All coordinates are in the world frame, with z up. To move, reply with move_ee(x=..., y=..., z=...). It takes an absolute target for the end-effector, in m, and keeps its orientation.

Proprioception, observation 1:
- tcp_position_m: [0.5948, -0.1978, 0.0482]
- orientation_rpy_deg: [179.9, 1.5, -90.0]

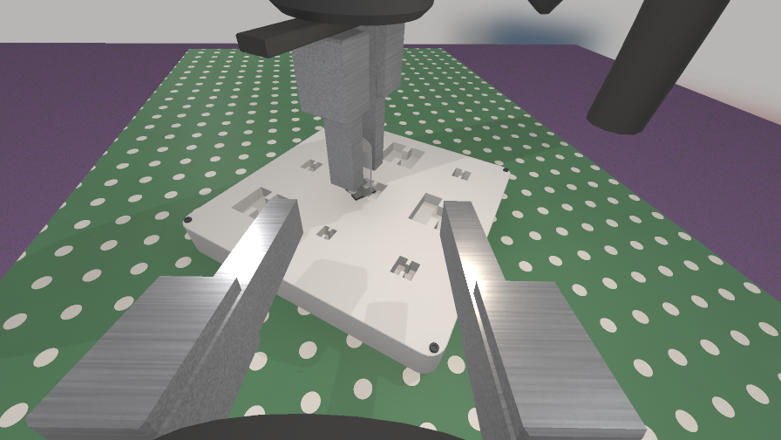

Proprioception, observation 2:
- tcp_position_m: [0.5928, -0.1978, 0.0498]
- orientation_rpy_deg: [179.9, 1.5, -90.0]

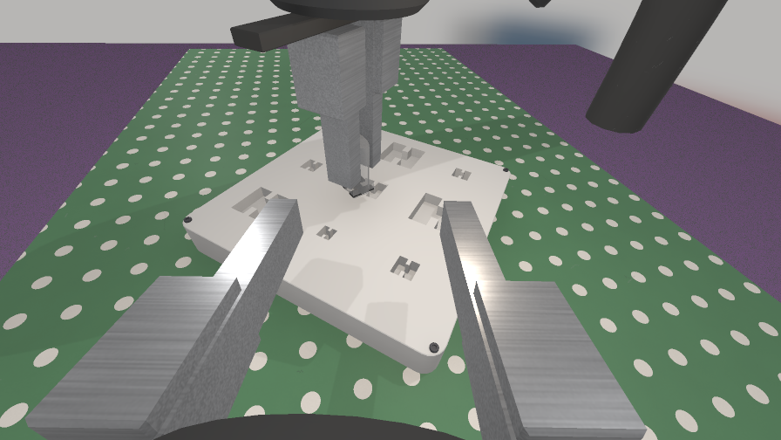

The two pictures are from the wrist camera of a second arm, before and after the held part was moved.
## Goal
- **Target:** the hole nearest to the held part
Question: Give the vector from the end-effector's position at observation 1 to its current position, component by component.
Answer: [-0.0020, 0.0000, 0.0016]
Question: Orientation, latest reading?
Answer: [179.9, 1.5, -90.0]
